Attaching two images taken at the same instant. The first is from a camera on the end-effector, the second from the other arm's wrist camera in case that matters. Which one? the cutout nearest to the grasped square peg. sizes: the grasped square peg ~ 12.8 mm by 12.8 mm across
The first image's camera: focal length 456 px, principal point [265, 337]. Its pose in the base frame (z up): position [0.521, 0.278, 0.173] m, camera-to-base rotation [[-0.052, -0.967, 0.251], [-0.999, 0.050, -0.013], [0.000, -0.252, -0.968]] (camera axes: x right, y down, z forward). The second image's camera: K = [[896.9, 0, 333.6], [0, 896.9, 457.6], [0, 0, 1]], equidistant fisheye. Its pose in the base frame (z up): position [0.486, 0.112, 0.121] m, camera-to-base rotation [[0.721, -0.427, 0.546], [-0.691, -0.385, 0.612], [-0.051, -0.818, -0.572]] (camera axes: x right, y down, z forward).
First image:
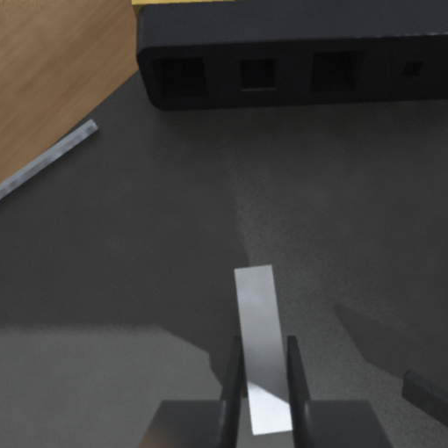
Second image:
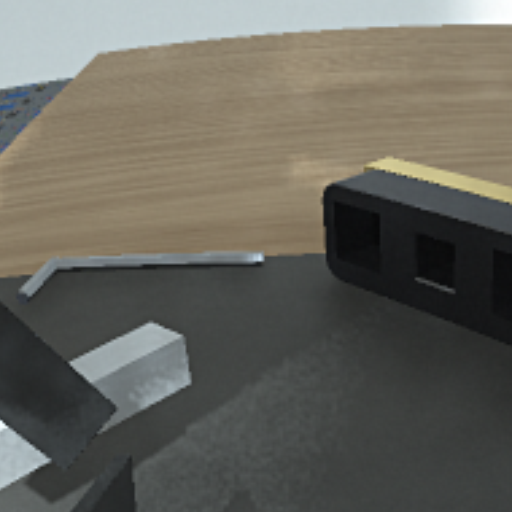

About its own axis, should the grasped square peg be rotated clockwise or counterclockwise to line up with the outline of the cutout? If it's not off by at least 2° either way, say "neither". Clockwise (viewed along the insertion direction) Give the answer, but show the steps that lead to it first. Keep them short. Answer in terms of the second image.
Across its leading end, its midline runs from [167, 328] to [174, 375]
Matched to the cutout, that would run from [167, 328] to [174, 375]
So it's rolled about 0°
Answer: neither

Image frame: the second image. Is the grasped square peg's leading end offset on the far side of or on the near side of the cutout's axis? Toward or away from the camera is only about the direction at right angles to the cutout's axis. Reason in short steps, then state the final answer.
The second image: leading end at [170, 352], cutout at [433, 261]
The first image: leading end at [253, 274], cutout at [258, 75]
Let g be the gap along the axis, d the offset away from the second image's camera, and s the offset downward in the second image
s ≈ -6.5 mm
In the second image it looks 65.7 mm out along the axis: 0.71 g + 0.7 d + 0.01 s = 65.7
In the first image it looks -6.0 mm across the axis (right is positive): -0.87 d + 0.49 s = -6.0
Solving: g = 89.4 mm, d = 3.2 mm
Answer: far side

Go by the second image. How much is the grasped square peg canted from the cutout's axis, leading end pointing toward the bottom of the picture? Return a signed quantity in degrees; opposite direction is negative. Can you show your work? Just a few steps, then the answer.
Leading end at [170, 352]
30 mm back along its center line: [68, 405]
If it were straight, that would be at [64, 402]
The difference has a component of 4.9 px toward the bottom of the picture
At about 4.43 px/mm, that's 4.9 / 4.43 = 1.1 mm
Its rear end leans asin(1.1 / 30) = 2° that way, so its leading end points toward the top of the picture
Answer: -2

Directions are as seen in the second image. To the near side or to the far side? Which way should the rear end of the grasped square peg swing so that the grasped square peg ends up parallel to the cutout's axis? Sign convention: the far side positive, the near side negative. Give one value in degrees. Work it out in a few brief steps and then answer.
If it were straight, the grasped square peg would be seen about 63° from end-on
It's seen about 60° from end-on
Its rear end leans 63 - 60 = 3° to the near side, so its leading end points to the far side
Answer: 3

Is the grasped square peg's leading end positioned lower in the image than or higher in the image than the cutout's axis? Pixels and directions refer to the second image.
higher

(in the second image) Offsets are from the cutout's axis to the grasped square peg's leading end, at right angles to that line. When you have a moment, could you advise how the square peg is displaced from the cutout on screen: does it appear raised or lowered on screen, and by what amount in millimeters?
Raised, 6.5 mm

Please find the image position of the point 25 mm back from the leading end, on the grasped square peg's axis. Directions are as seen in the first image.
[261, 342]

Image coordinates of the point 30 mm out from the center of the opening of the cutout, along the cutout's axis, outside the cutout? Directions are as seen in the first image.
[262, 138]

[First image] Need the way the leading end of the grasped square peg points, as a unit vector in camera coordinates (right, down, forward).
[-0.12, -0.96, 0.25]

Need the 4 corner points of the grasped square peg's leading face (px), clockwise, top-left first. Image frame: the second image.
[150, 322], [183, 335], [191, 383], [158, 368]

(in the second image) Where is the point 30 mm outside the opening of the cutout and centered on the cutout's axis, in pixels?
[362, 293]

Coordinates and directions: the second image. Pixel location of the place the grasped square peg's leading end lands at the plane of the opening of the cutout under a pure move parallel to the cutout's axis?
[417, 244]

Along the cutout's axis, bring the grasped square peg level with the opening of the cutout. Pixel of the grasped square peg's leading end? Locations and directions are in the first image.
[243, 68]
